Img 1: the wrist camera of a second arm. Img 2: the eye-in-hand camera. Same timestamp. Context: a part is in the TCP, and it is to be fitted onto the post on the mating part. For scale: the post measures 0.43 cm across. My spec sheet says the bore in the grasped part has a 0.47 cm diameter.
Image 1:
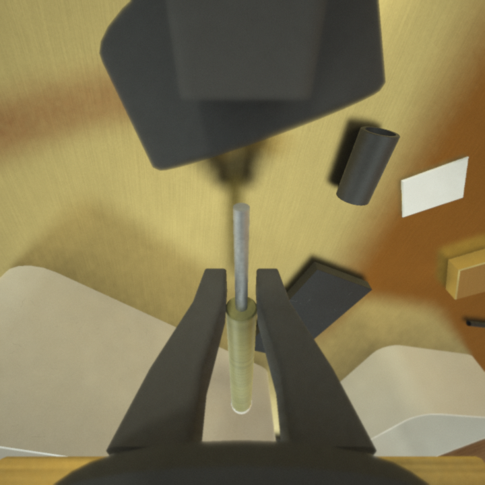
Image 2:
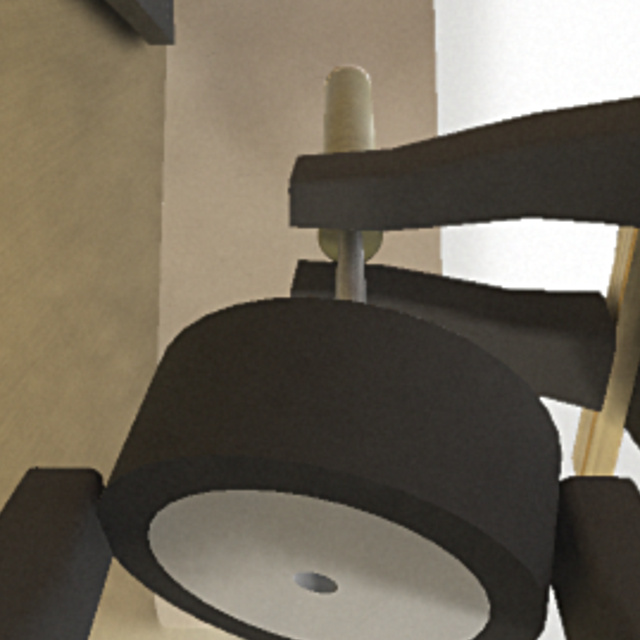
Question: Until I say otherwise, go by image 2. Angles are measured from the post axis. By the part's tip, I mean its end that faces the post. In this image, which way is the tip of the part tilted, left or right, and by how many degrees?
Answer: Right, 13 degrees

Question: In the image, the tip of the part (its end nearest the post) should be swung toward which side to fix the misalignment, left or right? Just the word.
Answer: left

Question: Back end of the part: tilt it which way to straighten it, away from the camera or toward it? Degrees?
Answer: Toward the camera, 19°

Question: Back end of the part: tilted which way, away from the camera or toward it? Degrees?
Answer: Away from the camera, 19°

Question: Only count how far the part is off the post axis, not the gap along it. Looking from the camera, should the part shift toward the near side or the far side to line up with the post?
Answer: Far side
